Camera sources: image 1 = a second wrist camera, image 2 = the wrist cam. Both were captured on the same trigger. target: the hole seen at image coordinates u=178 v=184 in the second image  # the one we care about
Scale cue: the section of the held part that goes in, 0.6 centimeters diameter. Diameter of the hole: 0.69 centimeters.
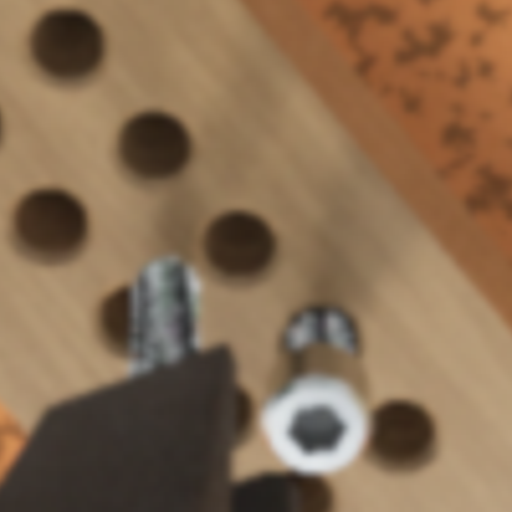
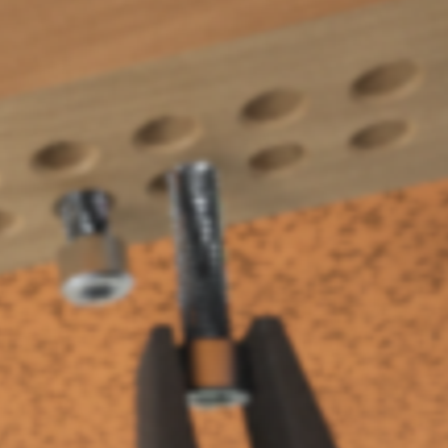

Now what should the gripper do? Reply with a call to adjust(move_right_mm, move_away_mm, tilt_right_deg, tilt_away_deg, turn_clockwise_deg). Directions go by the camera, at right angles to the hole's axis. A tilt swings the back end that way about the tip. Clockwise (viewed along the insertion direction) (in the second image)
adjust(-2.0, 6.5, 7, -4, 0)

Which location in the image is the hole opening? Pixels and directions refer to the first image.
(238,248)

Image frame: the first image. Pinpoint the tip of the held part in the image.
(166,283)

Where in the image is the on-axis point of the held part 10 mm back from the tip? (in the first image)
(165,353)

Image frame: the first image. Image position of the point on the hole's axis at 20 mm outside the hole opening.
(215,380)

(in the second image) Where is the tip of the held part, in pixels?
(192,171)

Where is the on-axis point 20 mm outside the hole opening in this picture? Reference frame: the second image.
(209,328)

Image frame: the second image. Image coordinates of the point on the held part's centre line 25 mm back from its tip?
(210,372)

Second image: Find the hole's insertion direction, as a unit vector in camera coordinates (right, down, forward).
[-0.08, -0.88, 0.46]

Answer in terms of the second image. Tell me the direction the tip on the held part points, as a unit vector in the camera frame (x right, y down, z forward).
[0.01, -0.93, 0.37]

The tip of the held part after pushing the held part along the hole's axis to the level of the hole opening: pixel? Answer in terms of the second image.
(189,155)

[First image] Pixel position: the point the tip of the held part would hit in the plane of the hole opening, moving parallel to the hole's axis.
(169,270)
